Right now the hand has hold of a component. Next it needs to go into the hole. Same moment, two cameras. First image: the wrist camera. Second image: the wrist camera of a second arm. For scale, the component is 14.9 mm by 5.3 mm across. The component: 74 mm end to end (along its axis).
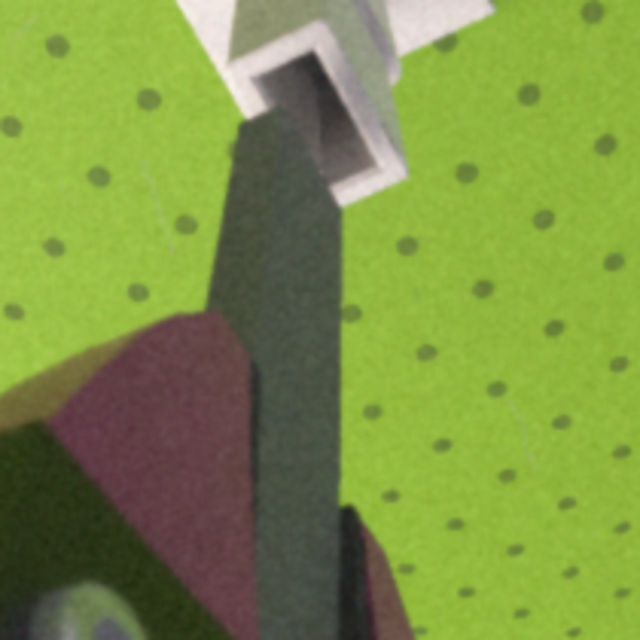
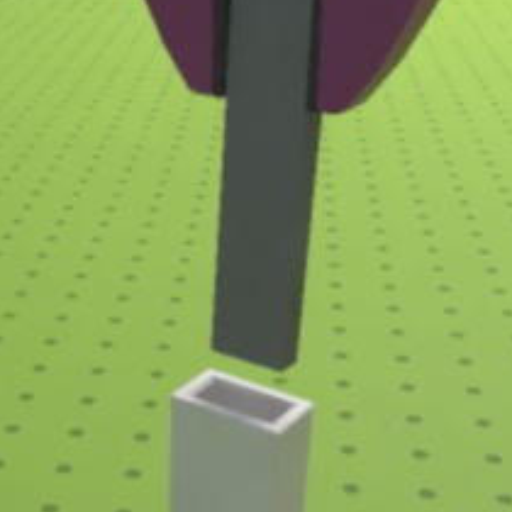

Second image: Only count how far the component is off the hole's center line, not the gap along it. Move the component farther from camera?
No

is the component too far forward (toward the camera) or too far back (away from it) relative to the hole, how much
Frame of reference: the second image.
too far back, 3.2 mm

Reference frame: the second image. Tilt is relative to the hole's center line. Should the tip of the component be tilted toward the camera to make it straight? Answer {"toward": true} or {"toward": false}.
{"toward": false}

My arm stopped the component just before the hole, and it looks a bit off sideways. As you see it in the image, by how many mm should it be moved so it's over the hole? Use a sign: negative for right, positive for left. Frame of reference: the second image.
+1.8 mm

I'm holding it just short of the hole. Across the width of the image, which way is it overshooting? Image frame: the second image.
To the right.
